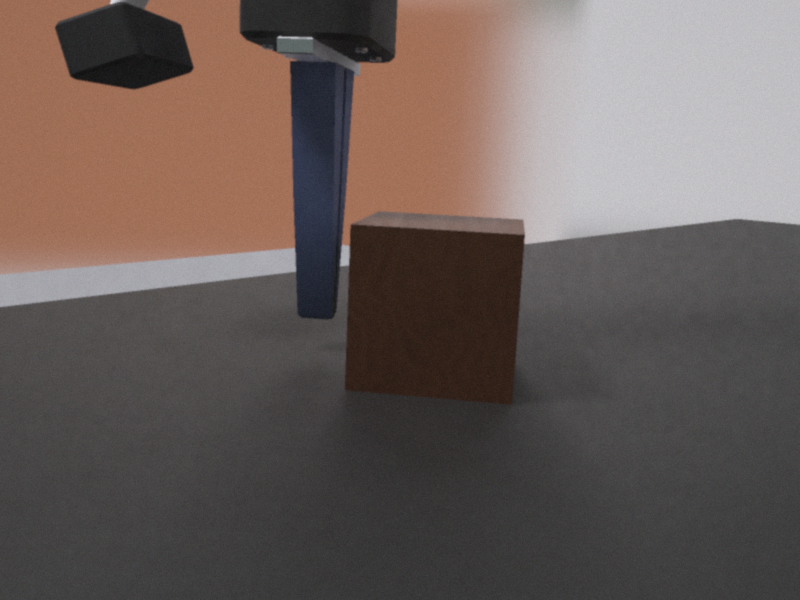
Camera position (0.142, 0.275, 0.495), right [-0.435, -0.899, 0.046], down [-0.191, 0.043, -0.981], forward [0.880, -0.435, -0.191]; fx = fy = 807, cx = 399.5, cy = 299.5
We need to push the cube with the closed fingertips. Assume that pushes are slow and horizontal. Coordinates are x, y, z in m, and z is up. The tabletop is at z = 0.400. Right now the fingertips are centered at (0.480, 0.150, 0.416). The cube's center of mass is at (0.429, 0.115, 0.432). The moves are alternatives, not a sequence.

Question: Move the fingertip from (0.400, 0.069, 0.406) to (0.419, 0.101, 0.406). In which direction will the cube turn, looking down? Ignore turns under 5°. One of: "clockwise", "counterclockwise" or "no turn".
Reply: no turn

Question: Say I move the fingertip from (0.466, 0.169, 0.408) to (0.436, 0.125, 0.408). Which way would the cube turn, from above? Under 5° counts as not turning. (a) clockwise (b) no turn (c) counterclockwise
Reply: b

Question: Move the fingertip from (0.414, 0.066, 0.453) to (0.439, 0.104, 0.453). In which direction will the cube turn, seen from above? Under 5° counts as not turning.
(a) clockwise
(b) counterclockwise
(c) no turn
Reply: b

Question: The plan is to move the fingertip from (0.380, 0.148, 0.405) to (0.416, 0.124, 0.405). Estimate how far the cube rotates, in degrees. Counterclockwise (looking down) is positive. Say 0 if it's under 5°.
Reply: 0

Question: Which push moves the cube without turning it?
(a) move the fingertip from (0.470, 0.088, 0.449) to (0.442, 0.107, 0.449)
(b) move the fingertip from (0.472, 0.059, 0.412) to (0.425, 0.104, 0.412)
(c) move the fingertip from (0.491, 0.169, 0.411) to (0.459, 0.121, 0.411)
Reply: (a)

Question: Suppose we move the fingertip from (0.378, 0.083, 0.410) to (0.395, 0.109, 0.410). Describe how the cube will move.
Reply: It slides, and turns clockwise by about 10° (seen from above).

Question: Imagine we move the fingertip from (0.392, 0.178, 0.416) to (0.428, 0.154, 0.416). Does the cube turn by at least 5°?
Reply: Yes

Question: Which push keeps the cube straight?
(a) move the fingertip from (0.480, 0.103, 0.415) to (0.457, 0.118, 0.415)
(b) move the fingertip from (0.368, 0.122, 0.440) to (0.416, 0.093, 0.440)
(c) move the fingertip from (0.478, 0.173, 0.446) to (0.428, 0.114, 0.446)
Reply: (c)

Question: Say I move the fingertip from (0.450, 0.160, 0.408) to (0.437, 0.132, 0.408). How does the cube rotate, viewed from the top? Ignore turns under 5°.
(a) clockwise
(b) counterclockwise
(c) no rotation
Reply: c
